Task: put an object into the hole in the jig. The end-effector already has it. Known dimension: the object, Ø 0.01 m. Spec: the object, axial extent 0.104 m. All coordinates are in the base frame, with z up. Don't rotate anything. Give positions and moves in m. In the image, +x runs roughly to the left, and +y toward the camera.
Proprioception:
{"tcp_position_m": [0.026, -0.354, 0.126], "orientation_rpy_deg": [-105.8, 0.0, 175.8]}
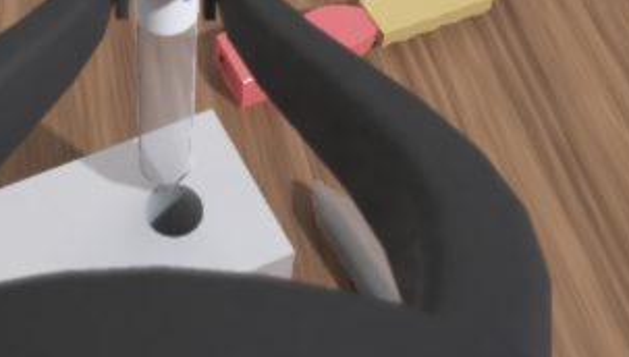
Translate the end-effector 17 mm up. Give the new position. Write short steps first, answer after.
Now at [0.026, -0.354, 0.126]
Move by [0.000, 0.000, 0.017]
x: 0.026 + 0.000 = 0.026
y: -0.354 + 0.000 = -0.354
z: 0.126 + 0.017 = 0.143
Answer: [0.026, -0.354, 0.143]
